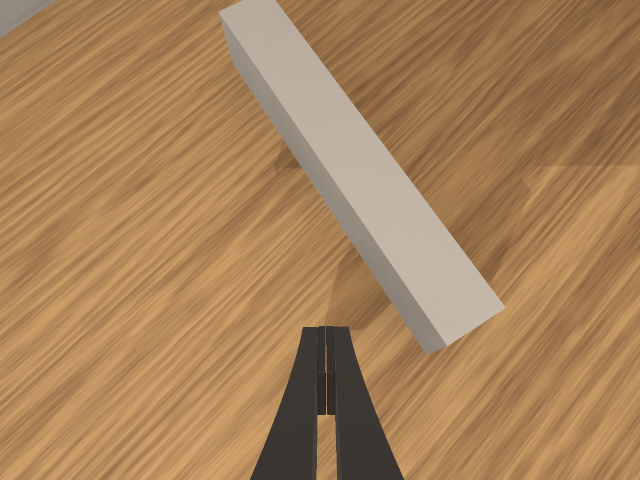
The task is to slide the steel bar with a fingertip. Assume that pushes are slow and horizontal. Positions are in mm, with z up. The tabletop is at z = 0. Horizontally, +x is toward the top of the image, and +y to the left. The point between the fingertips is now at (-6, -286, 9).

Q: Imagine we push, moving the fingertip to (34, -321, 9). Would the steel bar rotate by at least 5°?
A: Yes
